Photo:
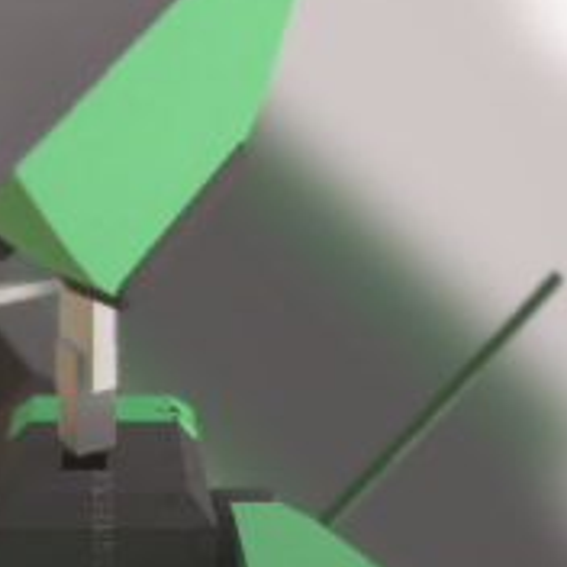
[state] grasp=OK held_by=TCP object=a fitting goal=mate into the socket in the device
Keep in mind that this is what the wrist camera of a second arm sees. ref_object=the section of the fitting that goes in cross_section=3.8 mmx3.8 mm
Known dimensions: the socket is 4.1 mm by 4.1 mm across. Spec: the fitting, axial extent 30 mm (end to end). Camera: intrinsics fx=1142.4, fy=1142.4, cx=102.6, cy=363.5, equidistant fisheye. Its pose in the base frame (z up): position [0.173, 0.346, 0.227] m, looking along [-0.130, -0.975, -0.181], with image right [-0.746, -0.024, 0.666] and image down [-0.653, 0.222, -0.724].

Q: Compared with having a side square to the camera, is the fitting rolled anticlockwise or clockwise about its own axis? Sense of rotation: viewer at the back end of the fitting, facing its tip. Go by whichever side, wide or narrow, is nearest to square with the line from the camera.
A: anticlockwise
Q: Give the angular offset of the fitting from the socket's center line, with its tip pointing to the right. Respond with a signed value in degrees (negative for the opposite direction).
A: 0
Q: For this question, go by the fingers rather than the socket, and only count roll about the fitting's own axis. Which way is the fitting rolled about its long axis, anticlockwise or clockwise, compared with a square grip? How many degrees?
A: Can't tell exactly from this view: somewhere between 37 degrees clockwise and 1 degree clockwise. A closer look or another angle would help.
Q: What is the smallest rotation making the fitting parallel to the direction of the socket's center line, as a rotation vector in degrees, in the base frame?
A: [9, 0, -8]
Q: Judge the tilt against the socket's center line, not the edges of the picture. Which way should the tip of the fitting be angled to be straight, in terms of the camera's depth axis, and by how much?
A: Toward the camera, 11°
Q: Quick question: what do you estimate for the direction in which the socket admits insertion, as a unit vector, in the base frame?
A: [-0.66, -0.07, -0.75]
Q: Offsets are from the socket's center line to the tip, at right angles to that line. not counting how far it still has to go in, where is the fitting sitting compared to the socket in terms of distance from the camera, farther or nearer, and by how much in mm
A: farther, 2 mm
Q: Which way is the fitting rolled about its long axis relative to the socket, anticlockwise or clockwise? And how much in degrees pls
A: Hard to tell from this view: somewhere between 14 degrees anticlockwise and 49 degrees anticlockwise. I'd look again from closer, or from another side.
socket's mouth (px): (83, 460)
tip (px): (86, 441)
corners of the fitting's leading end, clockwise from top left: (58, 436), (96, 426), (115, 446), (76, 456)
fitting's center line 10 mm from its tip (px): (86, 340)
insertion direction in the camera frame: [0.00, 0.96, 0.29]
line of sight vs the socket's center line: 69 degrees
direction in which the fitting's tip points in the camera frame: [0.00, 0.88, 0.47]
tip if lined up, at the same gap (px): (83, 448)
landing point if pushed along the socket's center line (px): (86, 452)
